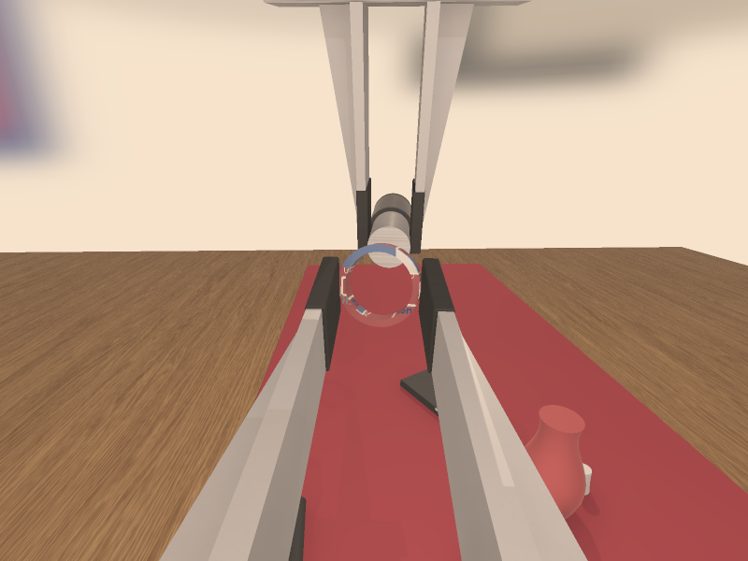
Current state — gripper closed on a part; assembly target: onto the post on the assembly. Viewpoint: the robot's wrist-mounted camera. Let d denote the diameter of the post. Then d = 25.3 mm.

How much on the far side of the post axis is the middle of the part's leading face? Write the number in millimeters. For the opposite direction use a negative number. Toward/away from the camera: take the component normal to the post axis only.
-5.6
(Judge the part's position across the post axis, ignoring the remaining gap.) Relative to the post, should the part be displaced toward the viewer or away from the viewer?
Away from the viewer
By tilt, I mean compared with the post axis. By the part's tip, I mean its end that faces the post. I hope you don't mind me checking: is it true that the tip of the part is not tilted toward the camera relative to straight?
Yes
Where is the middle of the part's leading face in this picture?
(382, 283)
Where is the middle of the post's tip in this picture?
(388, 247)
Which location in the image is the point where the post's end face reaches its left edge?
(367, 244)
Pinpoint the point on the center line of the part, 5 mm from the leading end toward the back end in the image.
(379, 285)
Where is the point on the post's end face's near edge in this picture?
(391, 226)
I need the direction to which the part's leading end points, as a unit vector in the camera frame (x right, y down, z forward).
[0.22, -0.16, 0.96]
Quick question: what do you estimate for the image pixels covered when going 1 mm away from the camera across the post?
1.6
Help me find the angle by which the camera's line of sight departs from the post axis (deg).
18
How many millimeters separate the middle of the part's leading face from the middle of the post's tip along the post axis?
65.8 mm
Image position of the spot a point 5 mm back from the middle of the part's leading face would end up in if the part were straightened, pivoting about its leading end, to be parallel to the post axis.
(381, 288)
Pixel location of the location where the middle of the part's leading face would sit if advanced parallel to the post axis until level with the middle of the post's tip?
(388, 238)
